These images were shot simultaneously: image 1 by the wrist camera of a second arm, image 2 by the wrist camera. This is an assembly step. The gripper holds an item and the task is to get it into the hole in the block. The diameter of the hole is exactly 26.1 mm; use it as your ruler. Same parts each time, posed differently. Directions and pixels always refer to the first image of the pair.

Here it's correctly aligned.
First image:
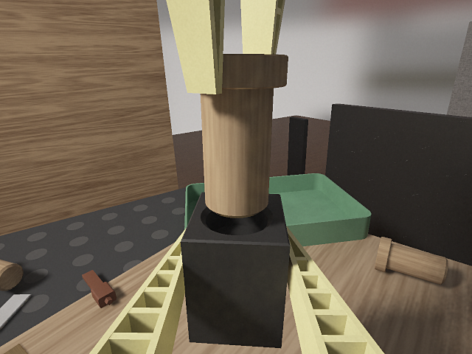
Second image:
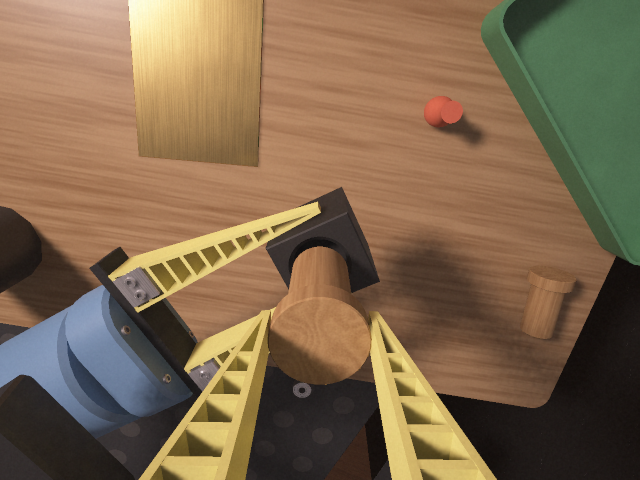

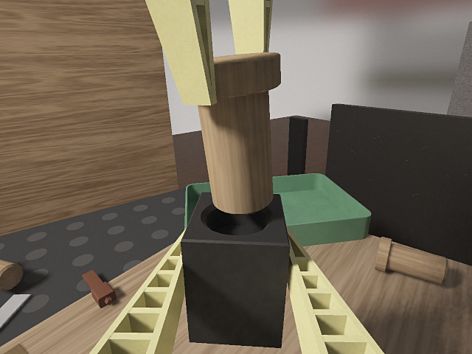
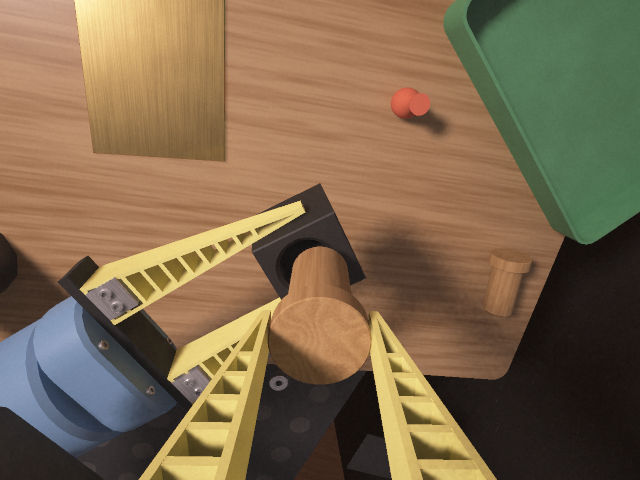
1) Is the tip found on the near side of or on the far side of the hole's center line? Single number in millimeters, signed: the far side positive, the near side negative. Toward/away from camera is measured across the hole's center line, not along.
+4.7

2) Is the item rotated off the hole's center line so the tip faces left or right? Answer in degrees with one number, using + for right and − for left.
+5.5

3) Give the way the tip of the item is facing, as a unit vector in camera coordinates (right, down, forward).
[0.10, 0.88, 0.46]

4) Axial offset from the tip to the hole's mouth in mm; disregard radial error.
4.4 mm

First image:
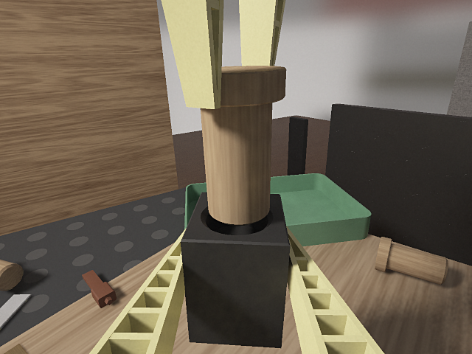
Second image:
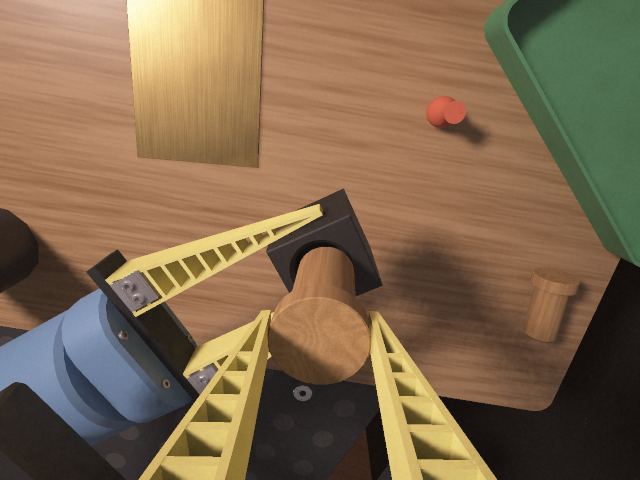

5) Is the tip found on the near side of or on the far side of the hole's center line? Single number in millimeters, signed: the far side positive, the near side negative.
+1.9

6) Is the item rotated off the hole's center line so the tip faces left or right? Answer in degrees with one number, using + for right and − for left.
+1.6

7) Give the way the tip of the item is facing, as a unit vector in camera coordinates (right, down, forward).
[0.03, 0.91, 0.42]

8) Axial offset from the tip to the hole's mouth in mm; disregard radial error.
0.8 mm

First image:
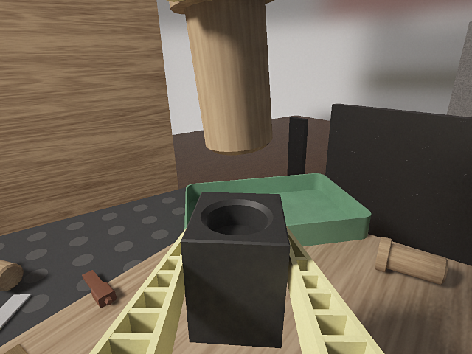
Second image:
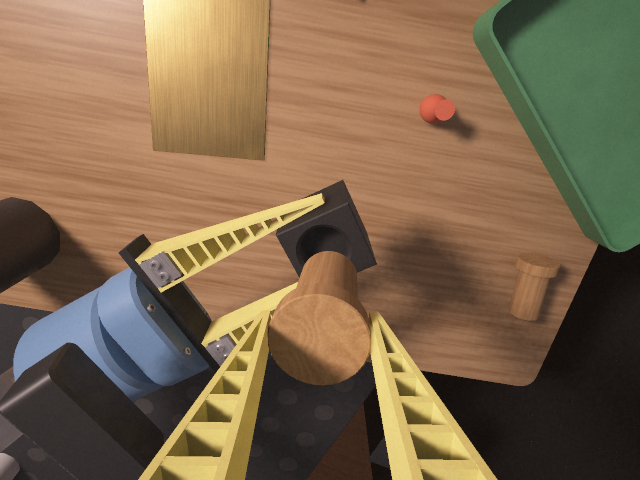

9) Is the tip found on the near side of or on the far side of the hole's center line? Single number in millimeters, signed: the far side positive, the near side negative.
+2.2

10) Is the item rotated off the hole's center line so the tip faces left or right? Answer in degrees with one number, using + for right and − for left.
+6.2

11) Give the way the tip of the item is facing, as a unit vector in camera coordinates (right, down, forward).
[0.11, 0.91, 0.41]

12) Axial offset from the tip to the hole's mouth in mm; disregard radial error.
29.2 mm
